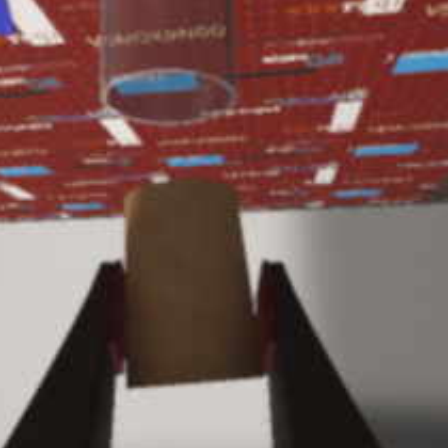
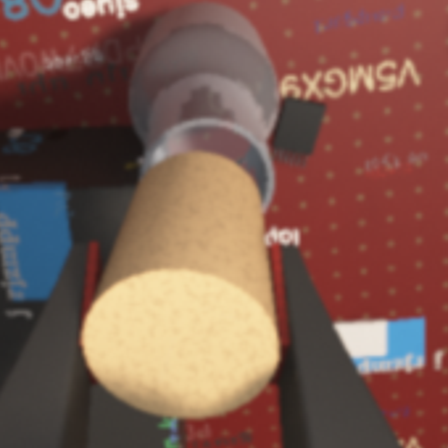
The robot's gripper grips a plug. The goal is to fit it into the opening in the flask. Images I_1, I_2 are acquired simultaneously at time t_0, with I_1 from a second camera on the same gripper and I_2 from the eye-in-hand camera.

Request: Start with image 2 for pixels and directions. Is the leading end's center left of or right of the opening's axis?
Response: Left

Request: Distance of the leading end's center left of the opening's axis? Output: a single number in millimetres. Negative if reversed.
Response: 2.2

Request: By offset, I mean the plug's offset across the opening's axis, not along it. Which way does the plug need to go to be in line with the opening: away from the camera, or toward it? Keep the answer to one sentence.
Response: It needs to go away from the camera.

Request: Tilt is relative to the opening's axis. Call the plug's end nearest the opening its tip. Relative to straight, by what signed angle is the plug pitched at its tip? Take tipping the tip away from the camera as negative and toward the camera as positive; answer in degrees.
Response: +6°
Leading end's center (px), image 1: (180, 199)
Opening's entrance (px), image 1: (169, 100)
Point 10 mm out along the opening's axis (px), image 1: (169, 143)
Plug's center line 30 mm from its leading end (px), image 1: (191, 334)
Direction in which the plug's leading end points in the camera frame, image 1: [-0.08, -0.96, 0.26]
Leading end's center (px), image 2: (197, 209)
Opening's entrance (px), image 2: (206, 183)
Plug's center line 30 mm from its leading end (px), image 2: (185, 306)
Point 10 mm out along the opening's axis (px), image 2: (207, 201)
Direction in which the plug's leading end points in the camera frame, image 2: [0.08, -0.51, 0.85]
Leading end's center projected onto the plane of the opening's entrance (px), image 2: (197, 168)
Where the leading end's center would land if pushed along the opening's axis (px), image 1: (179, 106)
